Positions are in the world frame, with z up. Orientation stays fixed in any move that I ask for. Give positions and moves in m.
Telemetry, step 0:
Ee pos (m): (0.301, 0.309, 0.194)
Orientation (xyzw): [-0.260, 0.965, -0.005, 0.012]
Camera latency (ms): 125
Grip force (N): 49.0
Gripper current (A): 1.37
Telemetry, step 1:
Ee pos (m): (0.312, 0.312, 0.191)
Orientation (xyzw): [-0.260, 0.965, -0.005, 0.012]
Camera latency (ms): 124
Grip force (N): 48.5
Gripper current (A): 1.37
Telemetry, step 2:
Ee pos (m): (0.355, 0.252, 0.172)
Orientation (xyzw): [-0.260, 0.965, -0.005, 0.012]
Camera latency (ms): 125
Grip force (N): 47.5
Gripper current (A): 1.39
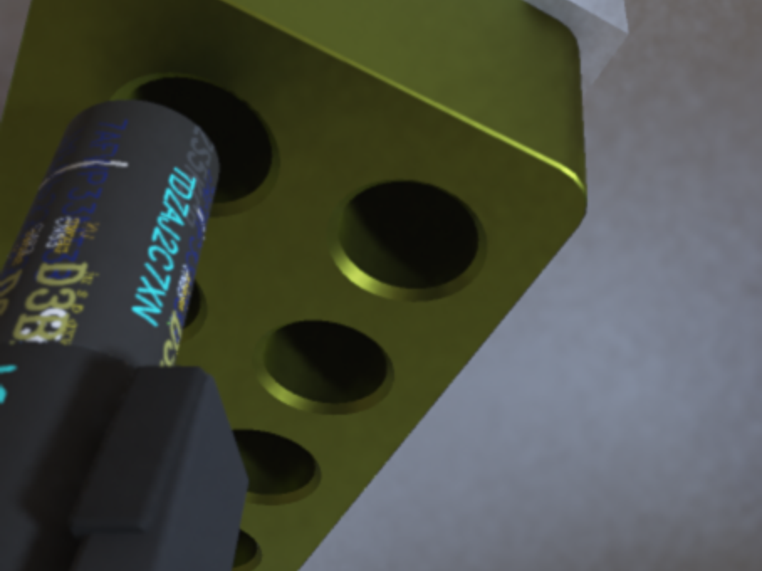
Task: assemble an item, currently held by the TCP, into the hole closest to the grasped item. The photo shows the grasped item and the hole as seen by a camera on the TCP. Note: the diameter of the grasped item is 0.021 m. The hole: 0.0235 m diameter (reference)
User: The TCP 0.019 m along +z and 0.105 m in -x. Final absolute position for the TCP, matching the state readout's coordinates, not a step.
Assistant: (0.250, 0.252, 0.191)

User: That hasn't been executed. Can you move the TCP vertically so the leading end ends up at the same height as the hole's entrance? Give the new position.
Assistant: (0.355, 0.252, 0.164)

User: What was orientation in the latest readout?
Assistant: [-0.260, 0.965, -0.005, 0.012]

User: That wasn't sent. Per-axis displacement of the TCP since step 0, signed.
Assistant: (0.054, -0.057, -0.022)
